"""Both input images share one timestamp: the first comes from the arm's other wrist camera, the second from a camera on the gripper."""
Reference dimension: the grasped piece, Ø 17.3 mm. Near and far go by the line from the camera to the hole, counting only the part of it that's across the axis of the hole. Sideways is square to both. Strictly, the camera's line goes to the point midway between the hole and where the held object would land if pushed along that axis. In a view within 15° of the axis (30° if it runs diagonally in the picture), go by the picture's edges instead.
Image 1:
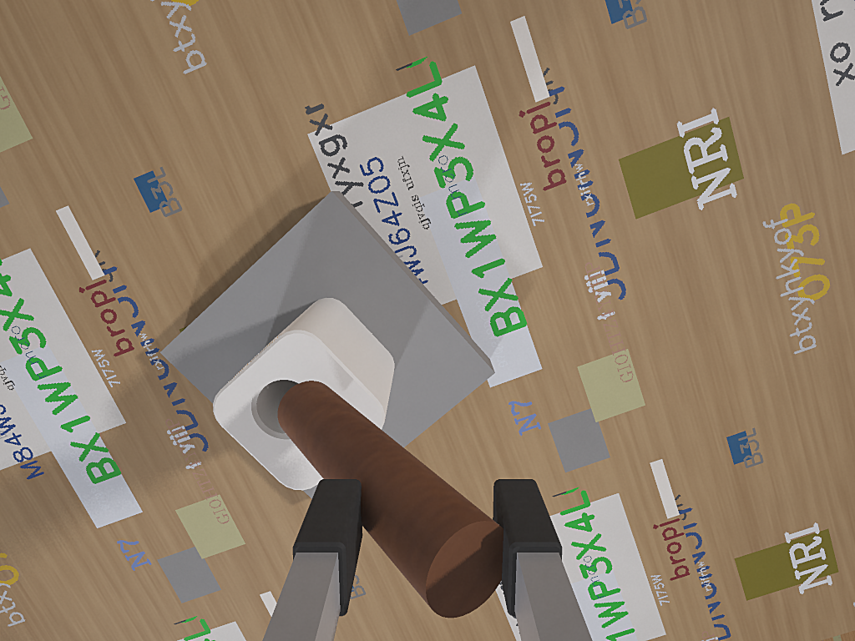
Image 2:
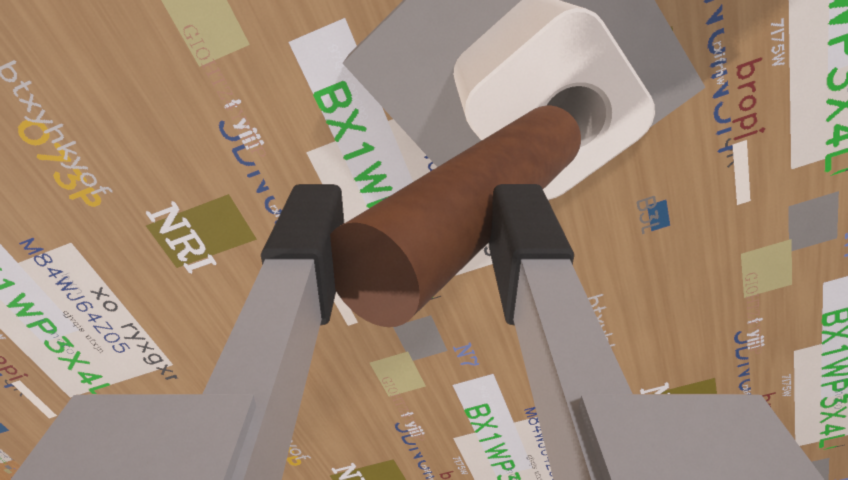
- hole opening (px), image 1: [284, 408]
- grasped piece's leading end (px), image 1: [307, 409]
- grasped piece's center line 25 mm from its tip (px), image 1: [342, 444]
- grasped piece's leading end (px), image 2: [547, 138]
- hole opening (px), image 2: [574, 119]
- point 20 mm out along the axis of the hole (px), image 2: [597, 143]
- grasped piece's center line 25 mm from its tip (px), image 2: [510, 167]
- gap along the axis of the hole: 7.6 mm
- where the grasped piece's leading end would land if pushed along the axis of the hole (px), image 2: [541, 130]
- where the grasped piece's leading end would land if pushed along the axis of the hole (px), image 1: [313, 399]
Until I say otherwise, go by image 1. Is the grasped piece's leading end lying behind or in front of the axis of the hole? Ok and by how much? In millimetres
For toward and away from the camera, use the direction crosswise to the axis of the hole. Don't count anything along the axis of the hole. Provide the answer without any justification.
7.0 mm in front
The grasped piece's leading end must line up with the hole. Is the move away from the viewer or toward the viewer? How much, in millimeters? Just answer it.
7.0 mm away
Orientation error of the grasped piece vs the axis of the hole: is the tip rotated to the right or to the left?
left
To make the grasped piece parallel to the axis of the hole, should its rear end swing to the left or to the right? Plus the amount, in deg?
27 degrees left
